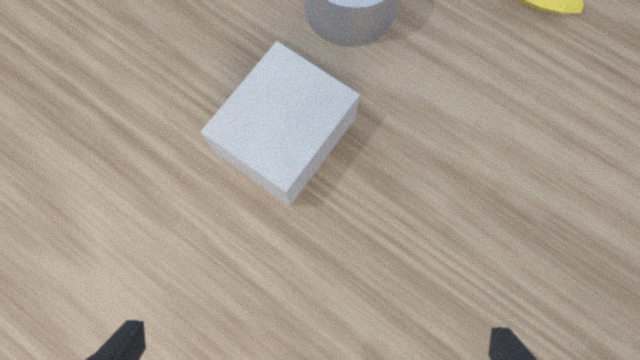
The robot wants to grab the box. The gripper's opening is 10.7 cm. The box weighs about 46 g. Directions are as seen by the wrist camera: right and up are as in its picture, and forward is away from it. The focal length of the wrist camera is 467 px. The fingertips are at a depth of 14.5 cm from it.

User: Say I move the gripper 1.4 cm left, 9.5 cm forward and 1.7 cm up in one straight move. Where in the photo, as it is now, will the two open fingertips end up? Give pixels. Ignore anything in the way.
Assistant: (187, 241) and (395, 245)

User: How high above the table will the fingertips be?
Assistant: 6.2 cm

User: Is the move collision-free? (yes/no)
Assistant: yes

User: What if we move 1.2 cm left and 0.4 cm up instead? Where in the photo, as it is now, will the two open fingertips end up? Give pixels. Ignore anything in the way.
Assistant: (107, 322) and (451, 329)

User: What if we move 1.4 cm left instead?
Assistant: (99, 334) and (444, 341)

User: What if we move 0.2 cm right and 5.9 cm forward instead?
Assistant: (199, 290) and (444, 294)

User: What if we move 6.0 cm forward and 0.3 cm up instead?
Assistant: (196, 283) and (440, 287)
